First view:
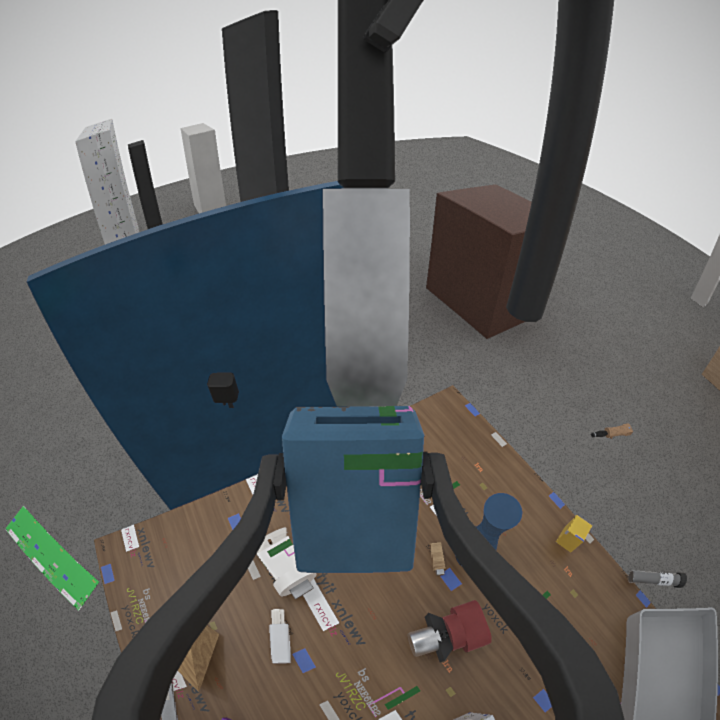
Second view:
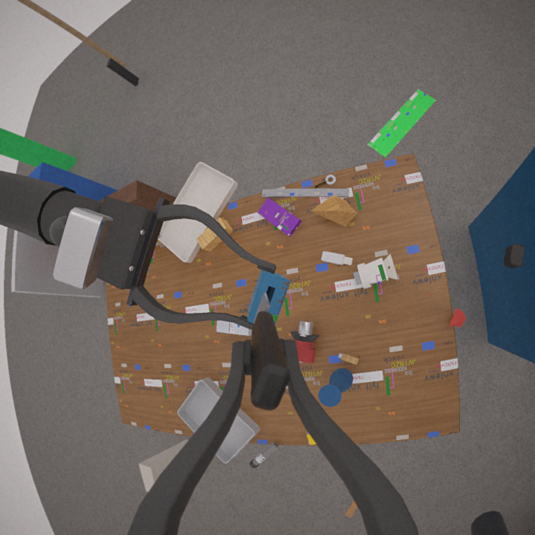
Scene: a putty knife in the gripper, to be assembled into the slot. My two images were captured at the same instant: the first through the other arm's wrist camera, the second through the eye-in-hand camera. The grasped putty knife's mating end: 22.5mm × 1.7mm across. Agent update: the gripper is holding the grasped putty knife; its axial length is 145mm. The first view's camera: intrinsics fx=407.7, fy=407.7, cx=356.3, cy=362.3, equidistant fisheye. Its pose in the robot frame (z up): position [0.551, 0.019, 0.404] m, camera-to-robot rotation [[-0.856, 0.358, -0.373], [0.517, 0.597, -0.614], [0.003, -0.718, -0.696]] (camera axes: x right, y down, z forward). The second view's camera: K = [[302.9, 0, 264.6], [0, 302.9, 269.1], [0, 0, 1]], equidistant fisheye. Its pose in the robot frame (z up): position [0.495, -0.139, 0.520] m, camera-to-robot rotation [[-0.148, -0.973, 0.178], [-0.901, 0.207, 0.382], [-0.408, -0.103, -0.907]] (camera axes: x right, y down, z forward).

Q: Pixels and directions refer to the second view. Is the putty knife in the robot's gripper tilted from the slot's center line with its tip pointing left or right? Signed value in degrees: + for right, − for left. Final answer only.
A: 0
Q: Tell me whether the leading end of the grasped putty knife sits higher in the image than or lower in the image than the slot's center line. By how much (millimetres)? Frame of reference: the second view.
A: 1 mm lower
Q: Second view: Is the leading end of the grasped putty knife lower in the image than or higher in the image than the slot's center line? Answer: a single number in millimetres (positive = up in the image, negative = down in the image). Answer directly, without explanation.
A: -1
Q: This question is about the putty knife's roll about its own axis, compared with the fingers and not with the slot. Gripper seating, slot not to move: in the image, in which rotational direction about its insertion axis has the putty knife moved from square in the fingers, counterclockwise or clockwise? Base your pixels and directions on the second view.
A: Clockwise
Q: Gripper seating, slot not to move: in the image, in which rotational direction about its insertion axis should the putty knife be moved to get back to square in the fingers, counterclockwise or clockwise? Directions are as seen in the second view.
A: Counterclockwise
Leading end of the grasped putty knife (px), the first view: (366, 405)
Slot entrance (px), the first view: (358, 419)
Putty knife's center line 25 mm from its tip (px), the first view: (366, 319)
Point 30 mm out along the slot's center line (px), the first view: (358, 321)
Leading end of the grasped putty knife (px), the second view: (259, 305)
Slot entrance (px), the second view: (266, 303)
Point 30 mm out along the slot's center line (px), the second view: (268, 310)
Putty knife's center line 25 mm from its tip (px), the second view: (260, 311)
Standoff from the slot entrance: 7 mm
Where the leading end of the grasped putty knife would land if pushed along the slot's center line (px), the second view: (259, 303)
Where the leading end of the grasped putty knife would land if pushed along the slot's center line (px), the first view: (366, 426)
